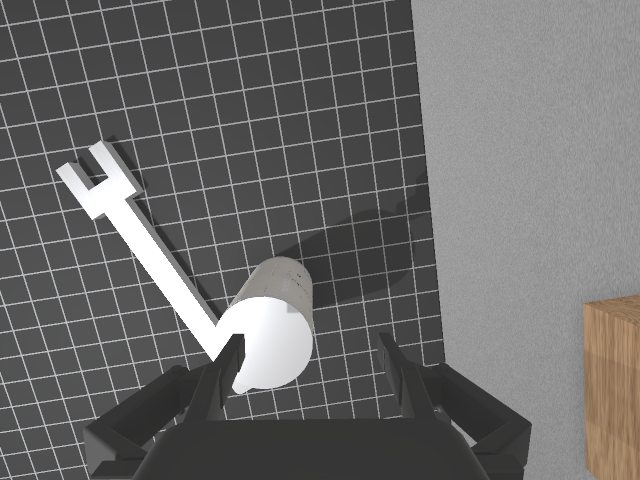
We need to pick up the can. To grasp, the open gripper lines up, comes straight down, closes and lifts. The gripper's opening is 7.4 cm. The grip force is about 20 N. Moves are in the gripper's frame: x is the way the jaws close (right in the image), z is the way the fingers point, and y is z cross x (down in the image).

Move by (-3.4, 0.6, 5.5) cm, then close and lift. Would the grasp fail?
No

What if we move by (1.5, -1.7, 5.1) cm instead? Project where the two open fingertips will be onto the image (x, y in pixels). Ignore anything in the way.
(281, 287) and (384, 287)

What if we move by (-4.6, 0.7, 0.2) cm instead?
(164, 354) and (296, 354)

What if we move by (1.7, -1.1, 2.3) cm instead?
(279, 310) and (397, 309)

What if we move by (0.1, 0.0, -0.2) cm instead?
(245, 347) and (379, 346)
